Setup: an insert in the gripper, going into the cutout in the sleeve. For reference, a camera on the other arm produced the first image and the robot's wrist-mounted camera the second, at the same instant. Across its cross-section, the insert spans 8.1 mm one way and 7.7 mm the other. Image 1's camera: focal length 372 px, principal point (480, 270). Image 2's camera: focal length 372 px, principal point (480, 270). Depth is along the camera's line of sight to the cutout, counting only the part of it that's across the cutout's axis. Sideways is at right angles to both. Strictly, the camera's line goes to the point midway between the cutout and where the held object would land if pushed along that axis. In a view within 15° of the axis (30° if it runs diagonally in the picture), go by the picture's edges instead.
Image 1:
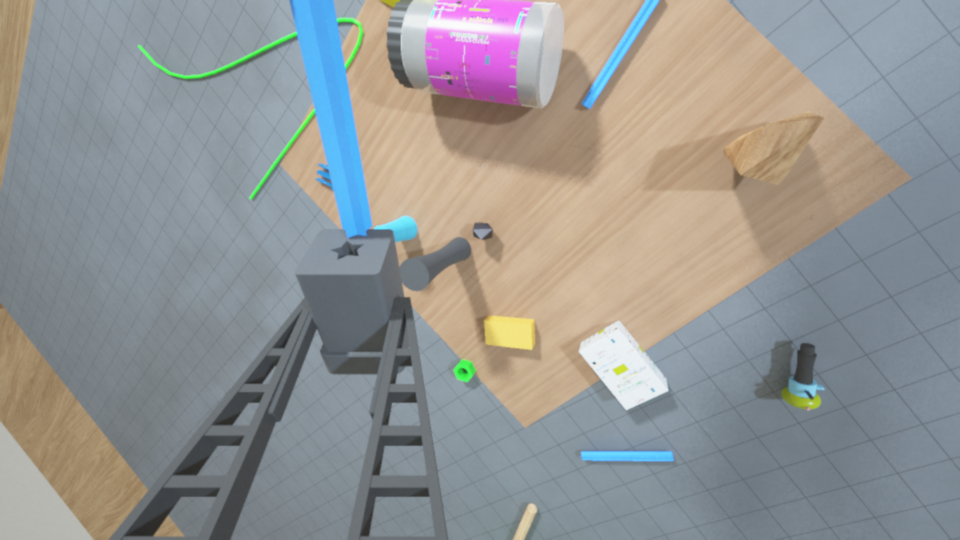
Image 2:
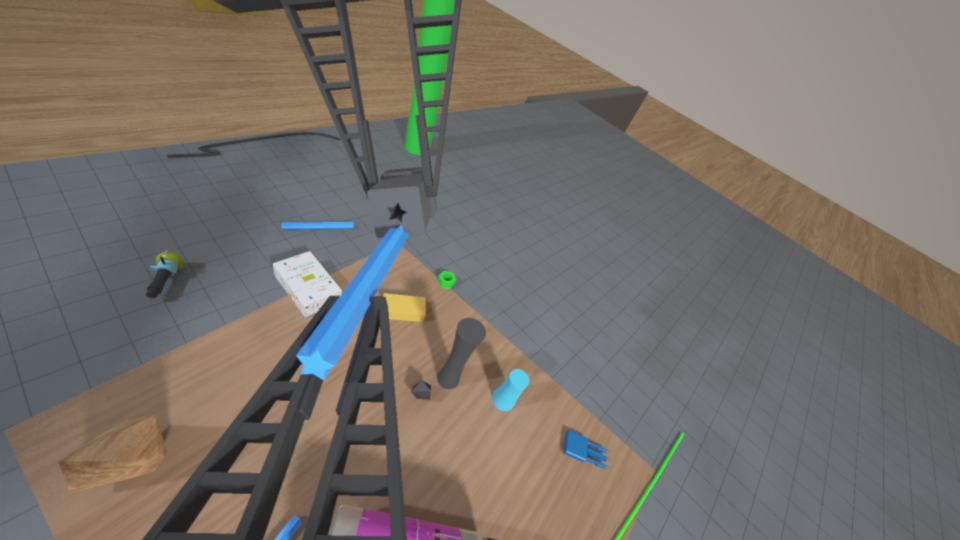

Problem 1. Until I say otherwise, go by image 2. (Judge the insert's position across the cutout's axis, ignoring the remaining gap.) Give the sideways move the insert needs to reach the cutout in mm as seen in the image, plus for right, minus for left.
-5 mm
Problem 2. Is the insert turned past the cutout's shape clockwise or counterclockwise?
clockwise
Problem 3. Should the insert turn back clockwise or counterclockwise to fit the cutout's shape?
counterclockwise
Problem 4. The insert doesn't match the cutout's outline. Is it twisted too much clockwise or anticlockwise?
clockwise
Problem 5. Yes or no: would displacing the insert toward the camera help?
Yes
